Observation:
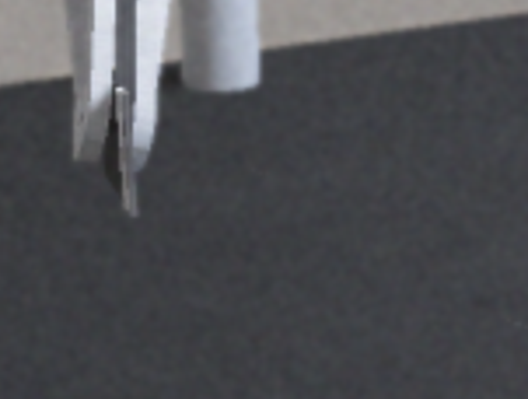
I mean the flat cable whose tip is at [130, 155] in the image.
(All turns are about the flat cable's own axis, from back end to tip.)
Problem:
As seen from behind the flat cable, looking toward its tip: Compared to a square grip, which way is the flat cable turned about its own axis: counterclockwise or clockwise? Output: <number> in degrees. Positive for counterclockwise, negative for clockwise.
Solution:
-16.2
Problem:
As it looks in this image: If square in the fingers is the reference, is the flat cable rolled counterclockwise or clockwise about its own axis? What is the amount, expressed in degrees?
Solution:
counterclockwise, 16.2°
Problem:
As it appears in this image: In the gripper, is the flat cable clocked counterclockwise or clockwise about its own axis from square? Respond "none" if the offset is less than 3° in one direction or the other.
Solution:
counterclockwise
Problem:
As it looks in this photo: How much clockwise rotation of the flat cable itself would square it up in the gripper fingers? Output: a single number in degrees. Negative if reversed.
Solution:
16.2
